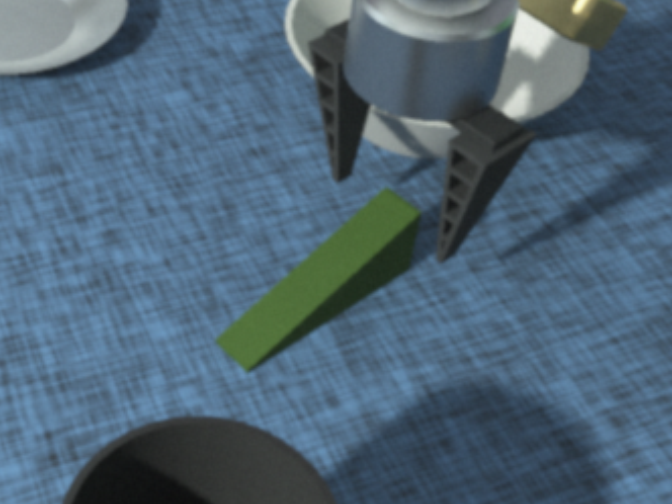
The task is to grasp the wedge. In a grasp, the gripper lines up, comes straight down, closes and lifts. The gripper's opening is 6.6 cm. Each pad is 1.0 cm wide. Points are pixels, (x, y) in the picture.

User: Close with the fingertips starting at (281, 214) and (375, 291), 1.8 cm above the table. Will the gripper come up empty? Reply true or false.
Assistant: false
